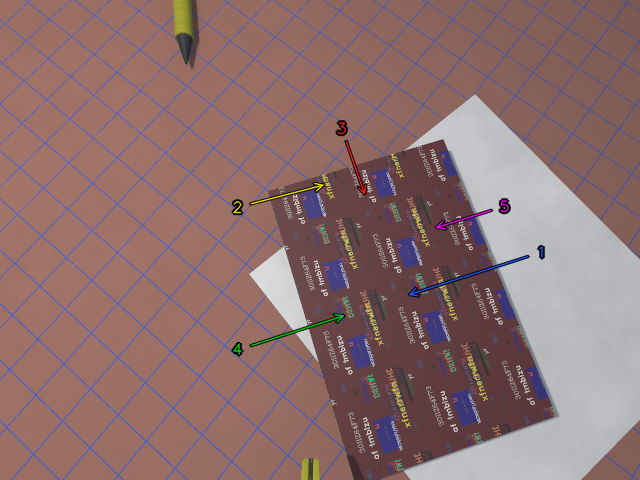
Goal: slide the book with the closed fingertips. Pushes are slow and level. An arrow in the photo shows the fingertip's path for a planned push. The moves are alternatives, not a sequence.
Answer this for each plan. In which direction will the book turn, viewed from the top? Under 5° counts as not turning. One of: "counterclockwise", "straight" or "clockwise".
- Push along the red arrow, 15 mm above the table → straight
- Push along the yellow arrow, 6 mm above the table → clockwise
